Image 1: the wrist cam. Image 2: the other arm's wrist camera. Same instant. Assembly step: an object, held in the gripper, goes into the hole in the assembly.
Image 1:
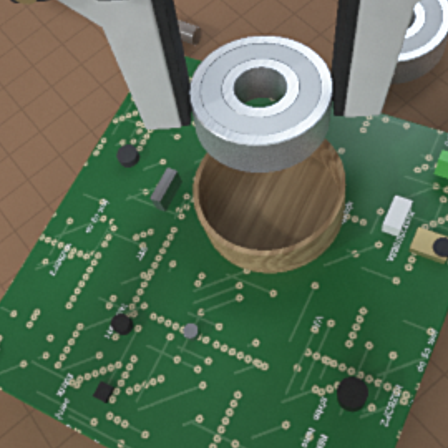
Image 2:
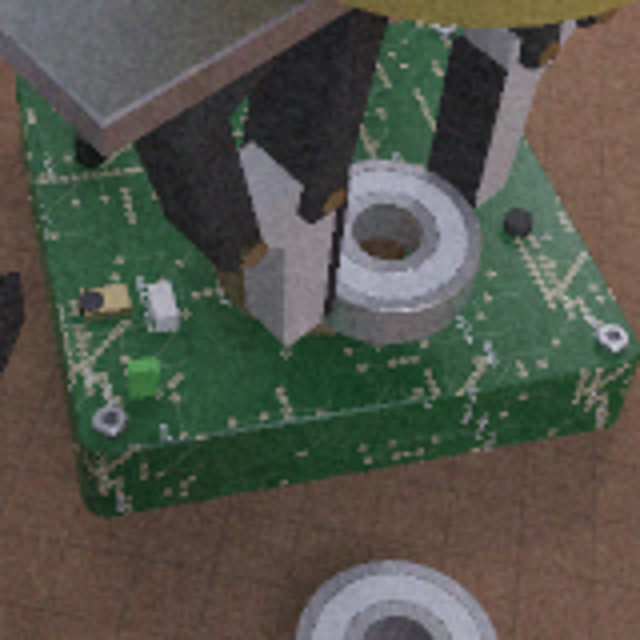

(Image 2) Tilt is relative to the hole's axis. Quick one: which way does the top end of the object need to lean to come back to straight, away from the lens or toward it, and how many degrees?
Away from the lens, 7°
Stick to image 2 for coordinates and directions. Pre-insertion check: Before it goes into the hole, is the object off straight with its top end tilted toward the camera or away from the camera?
Its top end is tilted 7° toward the camera.
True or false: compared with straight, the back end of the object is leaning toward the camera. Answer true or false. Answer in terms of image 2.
true
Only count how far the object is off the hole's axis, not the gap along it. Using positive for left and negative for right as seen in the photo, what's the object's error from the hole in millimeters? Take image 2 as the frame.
-13 mm
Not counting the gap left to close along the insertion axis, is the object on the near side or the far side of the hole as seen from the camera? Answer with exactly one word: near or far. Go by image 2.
near
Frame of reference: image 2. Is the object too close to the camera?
Yes.
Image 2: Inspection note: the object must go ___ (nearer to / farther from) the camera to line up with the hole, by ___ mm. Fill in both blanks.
Farther from, 11 mm
